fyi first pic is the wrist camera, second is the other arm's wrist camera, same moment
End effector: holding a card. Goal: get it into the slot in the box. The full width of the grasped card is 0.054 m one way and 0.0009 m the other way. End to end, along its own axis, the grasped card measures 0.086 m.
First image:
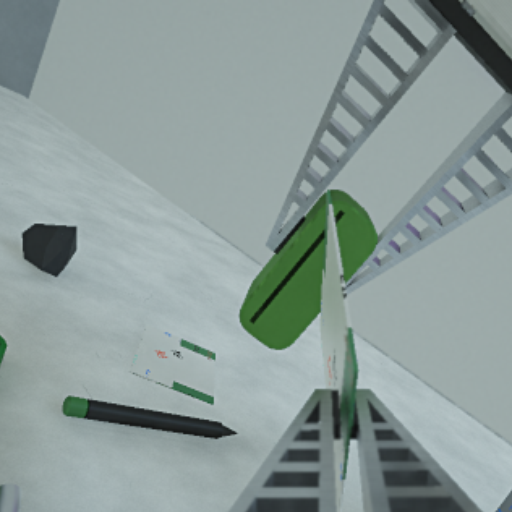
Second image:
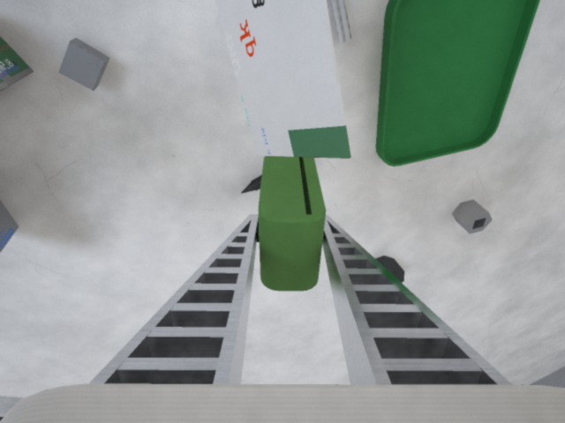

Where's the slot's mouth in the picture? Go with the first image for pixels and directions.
(295,269)
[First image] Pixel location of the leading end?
(324,263)
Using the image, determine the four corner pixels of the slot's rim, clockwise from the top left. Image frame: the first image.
(340,210), (344,214), (253,323), (249,320)
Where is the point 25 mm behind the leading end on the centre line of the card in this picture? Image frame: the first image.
(329,305)
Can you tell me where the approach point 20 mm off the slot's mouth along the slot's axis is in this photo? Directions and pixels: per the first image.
(292,283)
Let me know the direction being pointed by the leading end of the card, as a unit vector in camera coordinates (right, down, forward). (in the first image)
[-0.06, -0.69, 0.72]
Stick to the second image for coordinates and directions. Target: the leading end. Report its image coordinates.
(295,156)
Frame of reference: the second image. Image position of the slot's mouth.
(304,179)
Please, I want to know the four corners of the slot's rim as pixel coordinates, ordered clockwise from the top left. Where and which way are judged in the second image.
(298,154), (302,154), (311,214), (306,214)
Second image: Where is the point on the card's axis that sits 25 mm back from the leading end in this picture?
(279,86)
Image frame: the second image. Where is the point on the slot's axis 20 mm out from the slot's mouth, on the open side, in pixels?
(306,134)
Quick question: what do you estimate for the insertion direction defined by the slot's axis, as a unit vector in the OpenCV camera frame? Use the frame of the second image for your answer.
[-0.02, 0.83, 0.55]
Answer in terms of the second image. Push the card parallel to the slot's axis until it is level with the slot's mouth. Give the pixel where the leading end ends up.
(294,191)
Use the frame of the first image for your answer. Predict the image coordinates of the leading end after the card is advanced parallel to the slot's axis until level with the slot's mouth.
(324,254)
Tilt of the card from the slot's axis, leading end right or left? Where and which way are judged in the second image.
right
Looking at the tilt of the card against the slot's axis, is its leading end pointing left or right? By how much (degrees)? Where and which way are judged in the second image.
15° right
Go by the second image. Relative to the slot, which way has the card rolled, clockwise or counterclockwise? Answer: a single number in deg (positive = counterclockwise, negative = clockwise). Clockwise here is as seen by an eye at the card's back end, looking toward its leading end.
38
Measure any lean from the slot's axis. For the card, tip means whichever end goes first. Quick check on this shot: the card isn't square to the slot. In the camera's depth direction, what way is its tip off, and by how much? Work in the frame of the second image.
Toward the camera, 11°
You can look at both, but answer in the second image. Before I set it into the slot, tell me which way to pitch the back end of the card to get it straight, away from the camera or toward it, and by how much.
Toward the camera by 11°
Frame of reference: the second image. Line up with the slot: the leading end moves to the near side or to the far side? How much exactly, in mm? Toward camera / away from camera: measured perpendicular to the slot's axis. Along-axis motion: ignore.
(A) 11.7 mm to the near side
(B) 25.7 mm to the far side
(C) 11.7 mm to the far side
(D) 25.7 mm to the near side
C
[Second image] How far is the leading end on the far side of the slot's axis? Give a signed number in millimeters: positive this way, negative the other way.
-11.7
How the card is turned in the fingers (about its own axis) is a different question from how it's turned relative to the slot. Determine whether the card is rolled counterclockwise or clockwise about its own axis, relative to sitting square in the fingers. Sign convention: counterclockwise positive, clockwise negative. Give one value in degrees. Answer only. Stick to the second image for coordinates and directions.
-3
